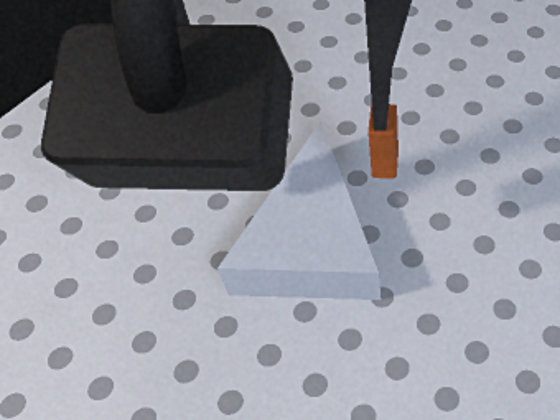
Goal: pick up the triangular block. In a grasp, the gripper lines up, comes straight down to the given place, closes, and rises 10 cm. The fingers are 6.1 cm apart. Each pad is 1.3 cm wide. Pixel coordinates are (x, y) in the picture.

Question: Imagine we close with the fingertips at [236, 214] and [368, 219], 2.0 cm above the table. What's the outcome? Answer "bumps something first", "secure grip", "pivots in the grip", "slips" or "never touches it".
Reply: secure grip
